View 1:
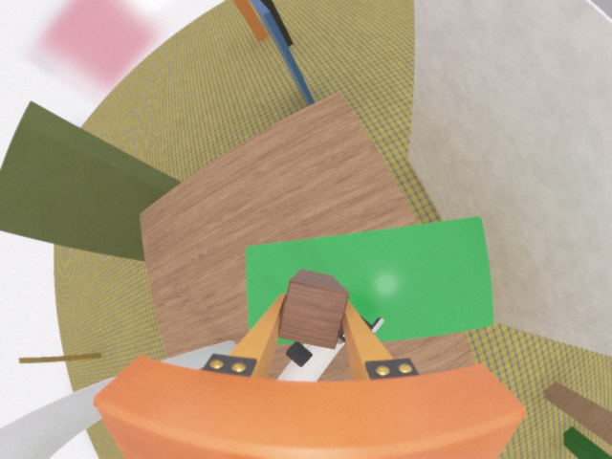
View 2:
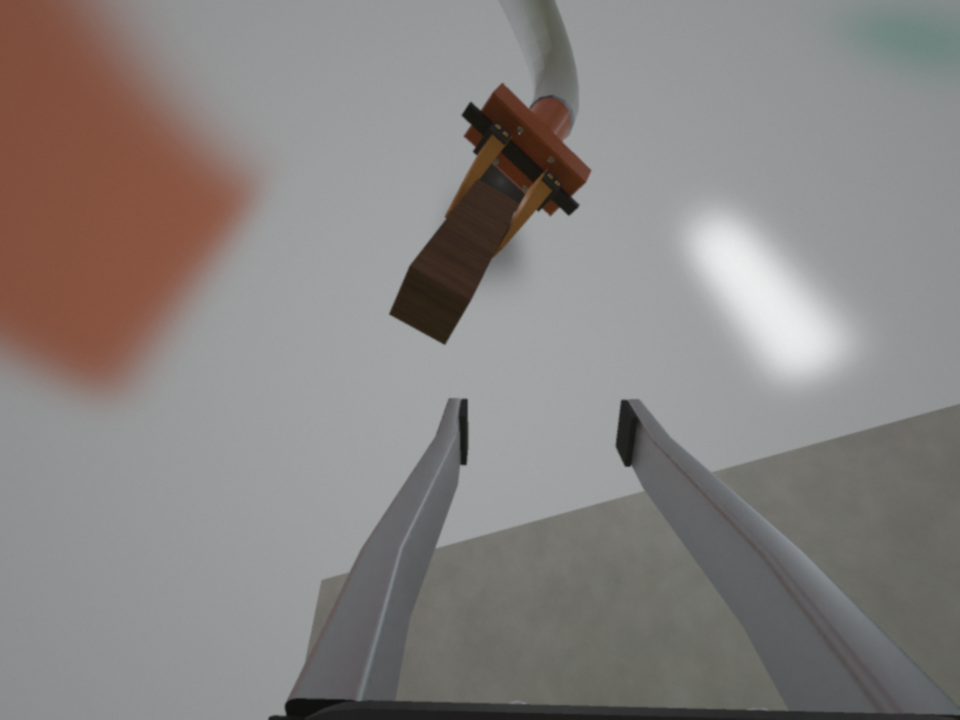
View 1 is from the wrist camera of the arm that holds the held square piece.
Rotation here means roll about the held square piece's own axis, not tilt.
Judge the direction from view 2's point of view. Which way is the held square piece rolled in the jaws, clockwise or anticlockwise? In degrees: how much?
12° anticlockwise
